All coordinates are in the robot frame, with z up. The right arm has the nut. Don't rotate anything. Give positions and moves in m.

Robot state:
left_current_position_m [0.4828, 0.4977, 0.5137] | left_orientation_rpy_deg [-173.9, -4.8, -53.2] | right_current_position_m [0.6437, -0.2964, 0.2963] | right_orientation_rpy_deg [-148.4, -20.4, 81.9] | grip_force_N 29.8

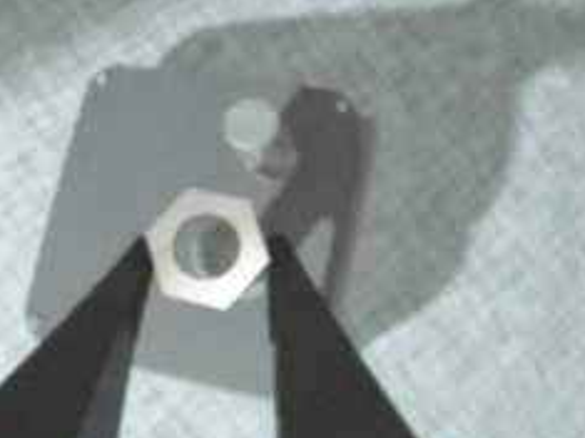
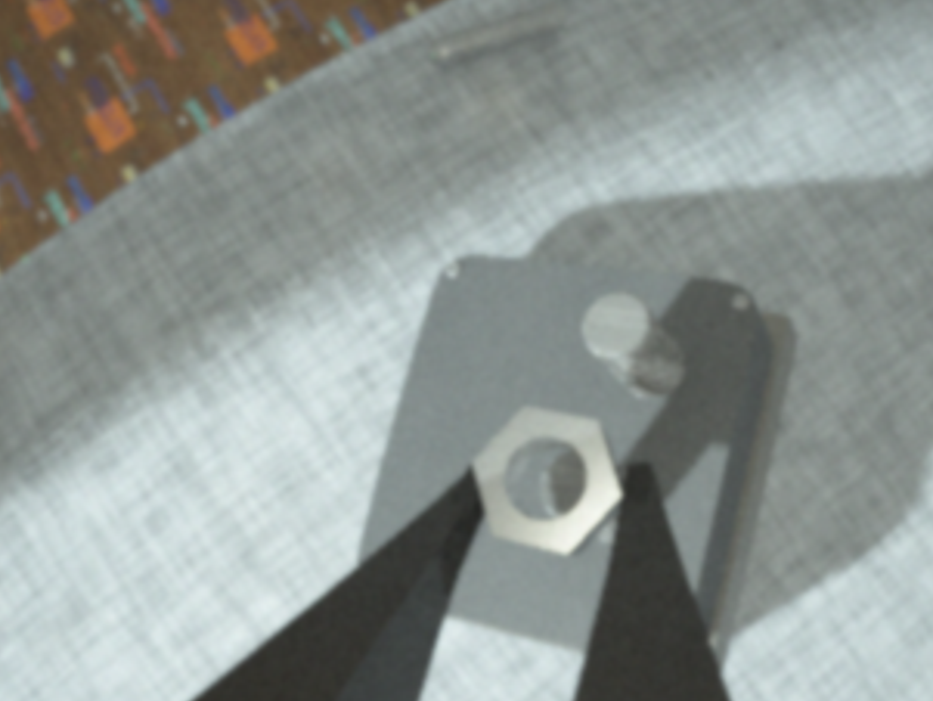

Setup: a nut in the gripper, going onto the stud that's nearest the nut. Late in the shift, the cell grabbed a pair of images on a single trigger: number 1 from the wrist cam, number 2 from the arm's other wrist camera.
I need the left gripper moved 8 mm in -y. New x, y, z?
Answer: [0.4828, 0.4897, 0.5137]
